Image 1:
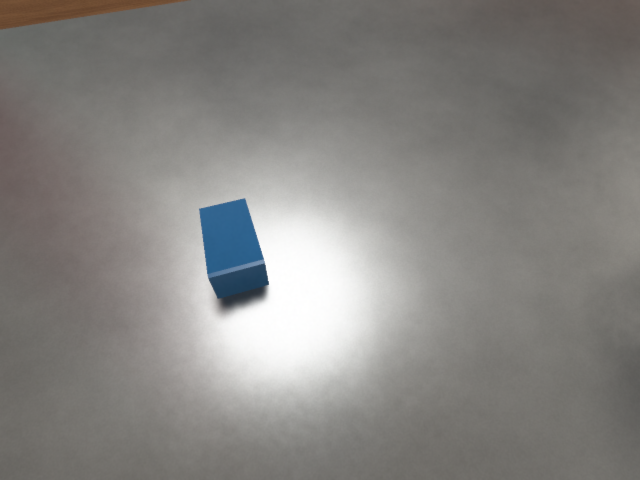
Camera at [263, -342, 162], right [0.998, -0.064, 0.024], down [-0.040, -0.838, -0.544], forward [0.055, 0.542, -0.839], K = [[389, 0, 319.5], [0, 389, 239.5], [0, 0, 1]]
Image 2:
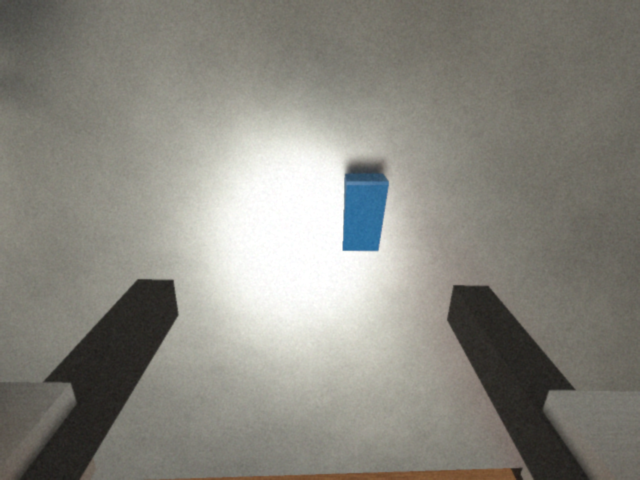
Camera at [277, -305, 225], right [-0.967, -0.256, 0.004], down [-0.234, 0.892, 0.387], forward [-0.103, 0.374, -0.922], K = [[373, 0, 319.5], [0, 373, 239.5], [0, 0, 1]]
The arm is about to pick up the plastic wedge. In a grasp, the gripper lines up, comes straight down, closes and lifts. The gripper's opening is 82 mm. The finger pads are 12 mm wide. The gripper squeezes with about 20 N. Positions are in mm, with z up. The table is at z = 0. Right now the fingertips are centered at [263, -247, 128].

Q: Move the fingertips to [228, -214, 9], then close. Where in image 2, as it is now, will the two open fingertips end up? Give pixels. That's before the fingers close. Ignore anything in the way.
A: [292, 252] and [420, 255]

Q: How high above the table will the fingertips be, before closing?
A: 9 mm

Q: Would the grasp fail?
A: Yes

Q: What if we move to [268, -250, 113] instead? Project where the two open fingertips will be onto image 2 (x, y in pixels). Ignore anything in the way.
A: [179, 262] and [424, 267]

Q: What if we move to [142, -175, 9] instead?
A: [398, 329] and [515, 332]
